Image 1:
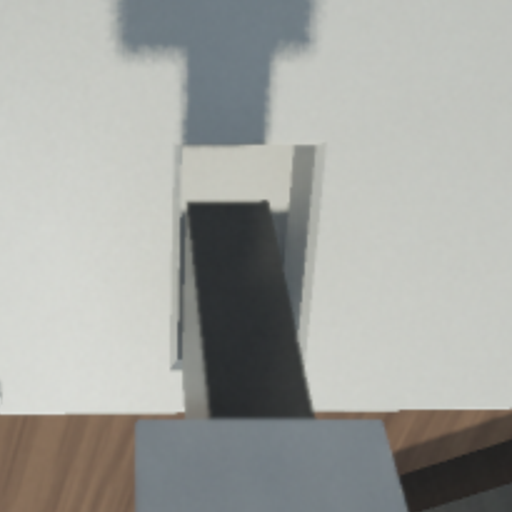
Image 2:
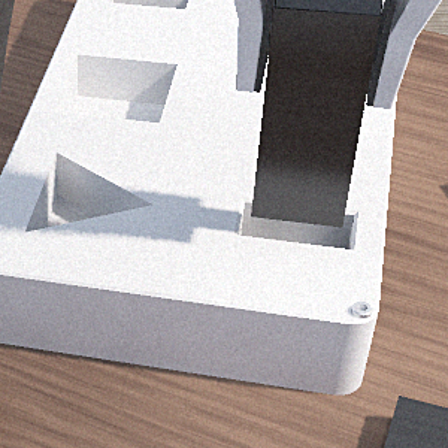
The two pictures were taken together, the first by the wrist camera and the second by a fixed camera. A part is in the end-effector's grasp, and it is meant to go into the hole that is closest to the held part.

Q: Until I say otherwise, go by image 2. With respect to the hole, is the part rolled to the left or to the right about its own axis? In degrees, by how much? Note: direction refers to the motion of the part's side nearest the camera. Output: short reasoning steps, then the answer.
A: Across its leading end, its midline runs from (252, 207) to (343, 217)
Matched to the hole, that would run from (252, 207) to (343, 217)
So it's rolled about 0°
Final answer: 0°

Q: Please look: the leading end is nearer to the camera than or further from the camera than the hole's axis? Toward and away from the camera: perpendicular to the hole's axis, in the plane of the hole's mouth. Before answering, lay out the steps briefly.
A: Image 2: leading end at (297, 212), hole at (296, 222)
Image 1: leading end at (222, 291), hole at (243, 262)
Let g be the gap along the axis, d the offset away from image 2's camera, and s the offset to the right in image 2
s ≈ -0.1 mm
In image 2 it looks 3.5 mm out along the axis: 0.78 g + 0.63 d = 3.5
In image 1 it looks -3.6 mm across the axis (right is positive): 0.98 d - 0.18 s = -3.6
Solving: g = 7.5 mm, d = -3.7 mm
Final answer: Nearer

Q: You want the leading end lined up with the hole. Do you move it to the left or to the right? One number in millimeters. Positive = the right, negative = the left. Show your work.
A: Leading end at (297, 212), hole at (296, 222)
Gap along the axis ≈ 7.4 mm
Pushed straight in, it lands at (295, 229)
Its miss has a component of 0.3 px to the left
Scale that way ≈ 2.93 px/mm
Offset = 0.3 / 2.93 = 0.1 mm
Final answer: 0.1
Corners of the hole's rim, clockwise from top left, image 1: (182, 150), (317, 149), (297, 362), (177, 364)
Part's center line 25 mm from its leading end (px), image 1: (238, 402)
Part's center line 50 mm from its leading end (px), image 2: (315, 88)
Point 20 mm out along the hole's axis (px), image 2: (303, 176)
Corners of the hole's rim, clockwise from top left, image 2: (244, 199), (354, 212), (351, 247), (237, 232)
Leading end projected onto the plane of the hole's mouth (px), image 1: (219, 262)
